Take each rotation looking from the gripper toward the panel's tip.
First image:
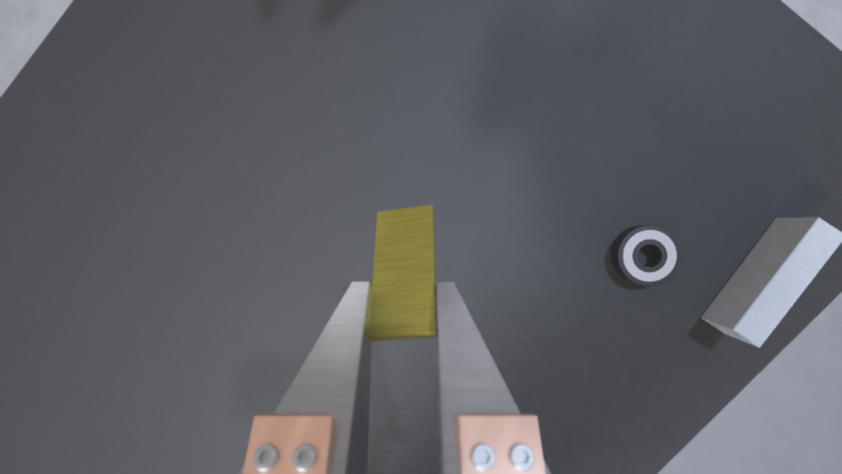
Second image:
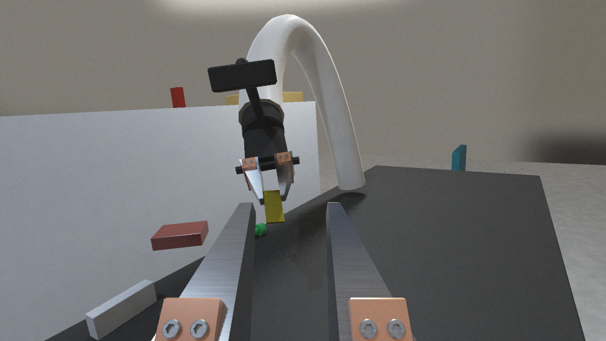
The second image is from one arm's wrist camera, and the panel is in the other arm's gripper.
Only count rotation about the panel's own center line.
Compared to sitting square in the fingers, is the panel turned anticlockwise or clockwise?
Anticlockwise
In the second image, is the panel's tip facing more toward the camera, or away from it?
Toward
